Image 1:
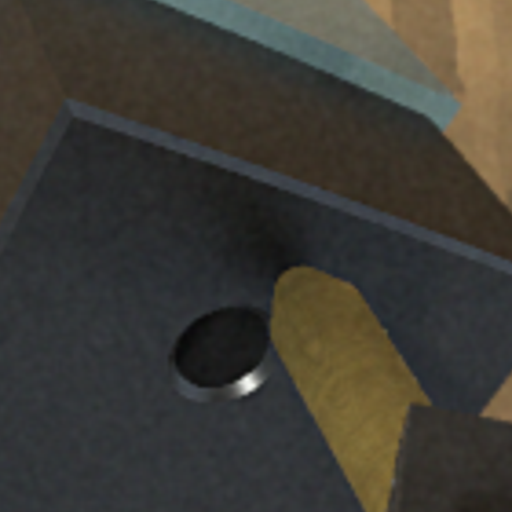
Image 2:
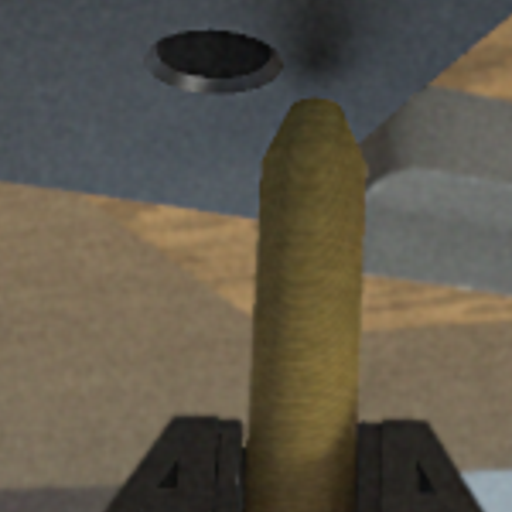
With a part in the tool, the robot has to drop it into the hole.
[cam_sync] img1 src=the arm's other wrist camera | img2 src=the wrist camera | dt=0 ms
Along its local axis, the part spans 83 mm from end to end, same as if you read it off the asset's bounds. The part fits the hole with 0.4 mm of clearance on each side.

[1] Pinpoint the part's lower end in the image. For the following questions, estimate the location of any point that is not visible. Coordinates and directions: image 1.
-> [297, 285]
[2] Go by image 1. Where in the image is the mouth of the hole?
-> [225, 355]
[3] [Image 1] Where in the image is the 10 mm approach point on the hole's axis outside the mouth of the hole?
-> [253, 408]
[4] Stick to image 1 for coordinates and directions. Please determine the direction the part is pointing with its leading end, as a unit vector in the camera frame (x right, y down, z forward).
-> [-0.41, -0.70, 0.58]
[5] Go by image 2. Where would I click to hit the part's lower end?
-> [316, 109]
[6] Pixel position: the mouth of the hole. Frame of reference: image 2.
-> [213, 63]
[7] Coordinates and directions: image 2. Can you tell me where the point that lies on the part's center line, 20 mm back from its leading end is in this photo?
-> [308, 283]
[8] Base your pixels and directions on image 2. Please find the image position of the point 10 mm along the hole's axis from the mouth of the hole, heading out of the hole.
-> [208, 149]
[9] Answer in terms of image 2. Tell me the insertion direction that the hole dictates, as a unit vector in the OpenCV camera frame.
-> [0.02, -0.99, 0.15]
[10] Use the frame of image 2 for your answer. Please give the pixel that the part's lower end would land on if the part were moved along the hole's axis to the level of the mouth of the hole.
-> [316, 92]
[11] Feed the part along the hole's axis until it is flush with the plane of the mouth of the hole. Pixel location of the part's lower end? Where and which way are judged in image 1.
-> [290, 275]
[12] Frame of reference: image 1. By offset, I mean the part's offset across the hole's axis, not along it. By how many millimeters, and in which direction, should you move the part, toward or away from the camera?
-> 5.8 mm away from the camera
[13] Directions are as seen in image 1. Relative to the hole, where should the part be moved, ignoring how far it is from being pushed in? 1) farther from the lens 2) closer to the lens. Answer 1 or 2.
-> 1
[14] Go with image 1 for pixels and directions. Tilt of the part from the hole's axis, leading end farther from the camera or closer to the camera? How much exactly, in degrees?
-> 0.7° closer
